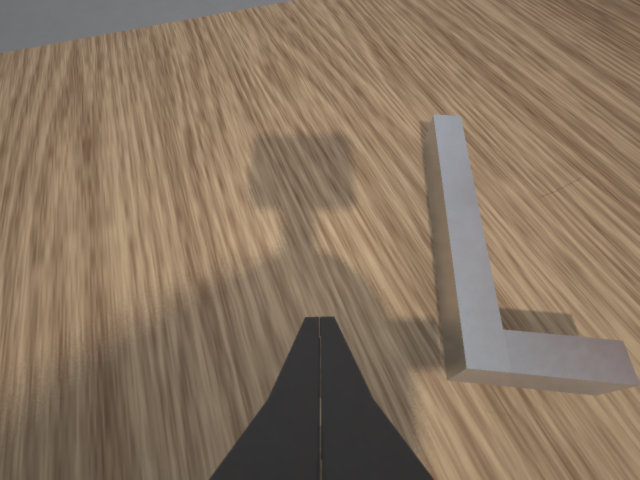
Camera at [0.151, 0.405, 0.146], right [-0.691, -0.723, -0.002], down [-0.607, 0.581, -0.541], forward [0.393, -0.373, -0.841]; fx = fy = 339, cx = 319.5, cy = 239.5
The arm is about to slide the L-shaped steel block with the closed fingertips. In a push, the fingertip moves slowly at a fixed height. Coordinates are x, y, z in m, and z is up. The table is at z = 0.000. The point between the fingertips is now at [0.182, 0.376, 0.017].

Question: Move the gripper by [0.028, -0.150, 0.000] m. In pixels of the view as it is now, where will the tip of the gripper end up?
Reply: [472, 120]

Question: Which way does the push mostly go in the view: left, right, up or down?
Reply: up

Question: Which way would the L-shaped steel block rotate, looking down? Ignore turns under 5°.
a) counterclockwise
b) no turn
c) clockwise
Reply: c
